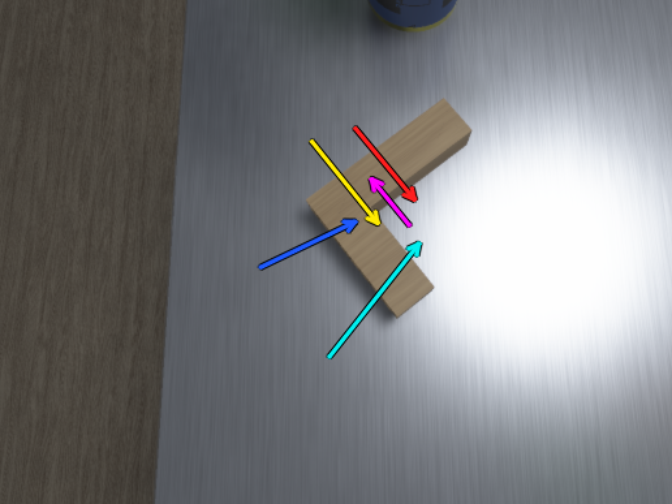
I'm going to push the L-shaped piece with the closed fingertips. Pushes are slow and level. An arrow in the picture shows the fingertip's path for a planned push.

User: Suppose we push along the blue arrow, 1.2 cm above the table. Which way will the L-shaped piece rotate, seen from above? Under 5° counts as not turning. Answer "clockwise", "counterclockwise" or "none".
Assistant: none
